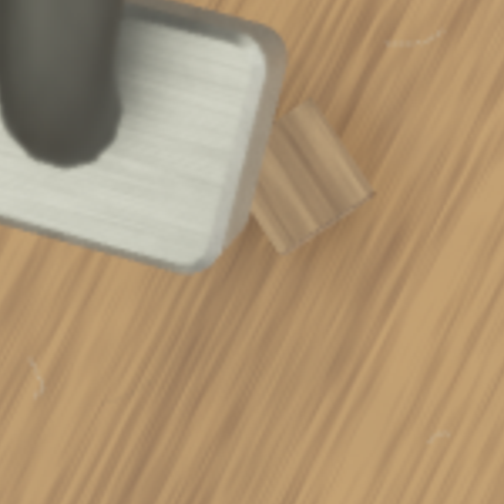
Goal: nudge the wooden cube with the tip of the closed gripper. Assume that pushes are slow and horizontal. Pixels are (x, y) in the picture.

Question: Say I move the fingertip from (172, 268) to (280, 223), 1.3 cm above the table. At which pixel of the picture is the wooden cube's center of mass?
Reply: (298, 178)

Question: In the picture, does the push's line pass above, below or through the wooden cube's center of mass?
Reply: Below it

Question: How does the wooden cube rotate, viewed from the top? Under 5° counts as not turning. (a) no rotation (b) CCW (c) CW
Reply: b
